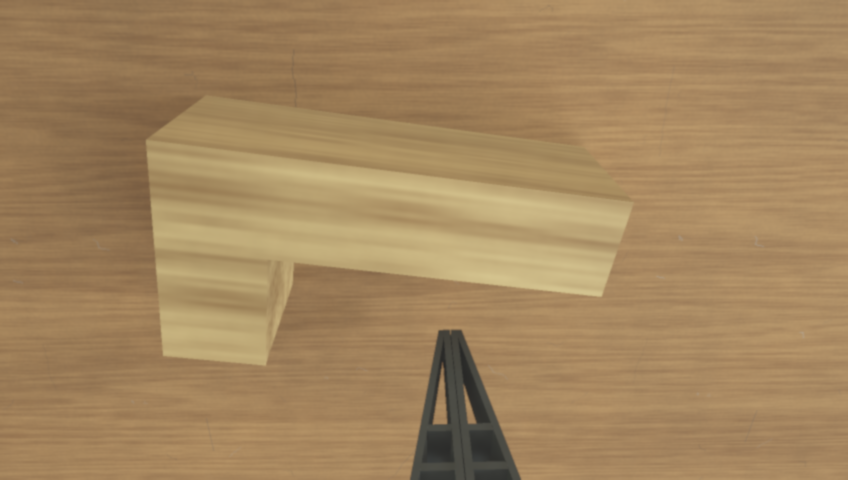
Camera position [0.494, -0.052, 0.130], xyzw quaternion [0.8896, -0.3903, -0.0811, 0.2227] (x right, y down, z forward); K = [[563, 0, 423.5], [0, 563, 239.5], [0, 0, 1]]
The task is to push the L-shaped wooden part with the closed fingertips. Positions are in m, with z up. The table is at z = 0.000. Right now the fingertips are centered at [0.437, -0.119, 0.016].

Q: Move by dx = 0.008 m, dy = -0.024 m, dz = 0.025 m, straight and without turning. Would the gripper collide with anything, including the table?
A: No.
